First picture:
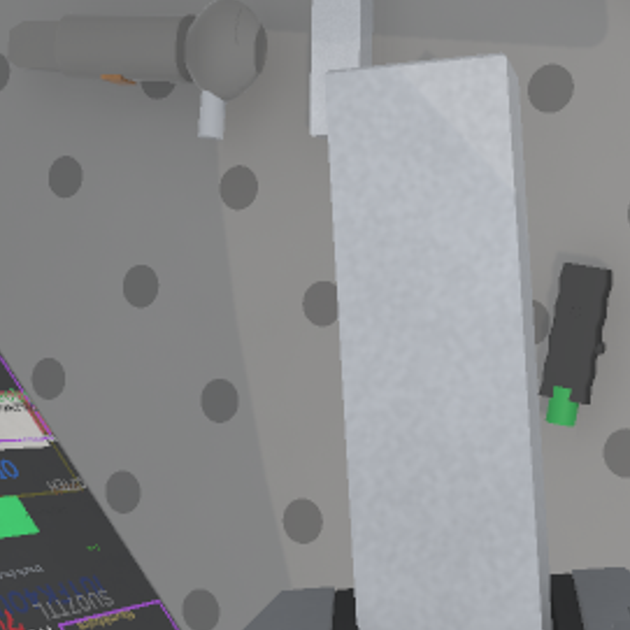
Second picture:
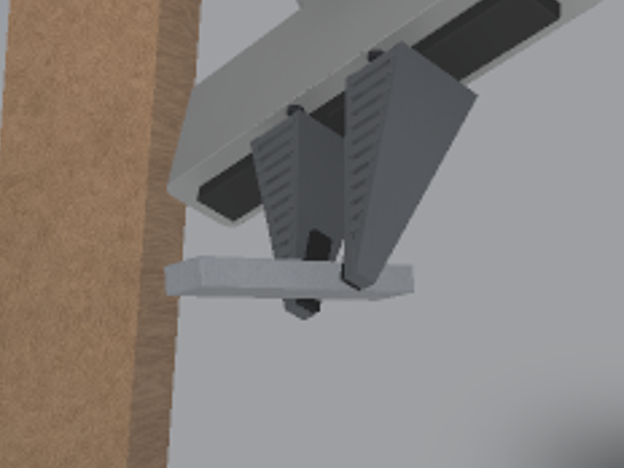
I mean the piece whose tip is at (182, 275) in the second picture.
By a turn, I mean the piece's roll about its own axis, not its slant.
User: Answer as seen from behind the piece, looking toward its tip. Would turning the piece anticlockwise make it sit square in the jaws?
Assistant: no
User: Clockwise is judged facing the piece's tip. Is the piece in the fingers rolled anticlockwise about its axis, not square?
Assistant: no
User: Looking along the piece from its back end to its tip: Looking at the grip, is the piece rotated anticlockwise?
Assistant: yes
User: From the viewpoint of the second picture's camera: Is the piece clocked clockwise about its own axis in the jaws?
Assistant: yes
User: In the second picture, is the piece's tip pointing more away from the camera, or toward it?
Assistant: toward
